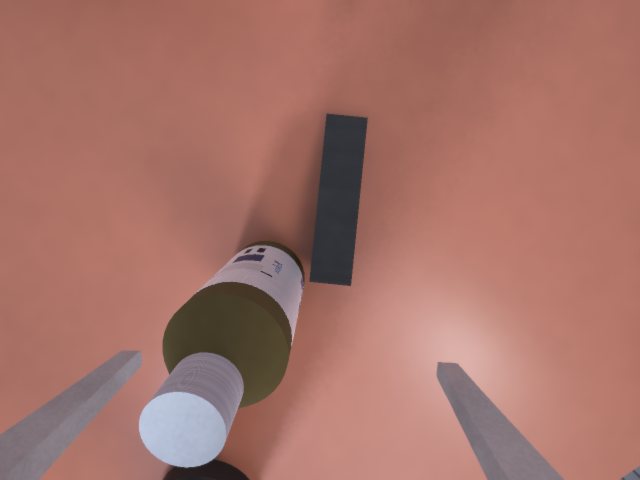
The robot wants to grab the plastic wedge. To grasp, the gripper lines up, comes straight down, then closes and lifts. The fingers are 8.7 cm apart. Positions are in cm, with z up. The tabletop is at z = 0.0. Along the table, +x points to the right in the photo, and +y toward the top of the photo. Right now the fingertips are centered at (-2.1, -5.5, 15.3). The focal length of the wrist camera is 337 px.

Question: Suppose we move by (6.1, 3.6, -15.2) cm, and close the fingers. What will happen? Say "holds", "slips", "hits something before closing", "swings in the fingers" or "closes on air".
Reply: hits something before closing

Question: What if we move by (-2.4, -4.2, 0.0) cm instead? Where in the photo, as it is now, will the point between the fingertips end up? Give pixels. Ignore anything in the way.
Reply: (216, 478)

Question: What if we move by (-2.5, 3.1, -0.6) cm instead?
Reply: (202, 253)
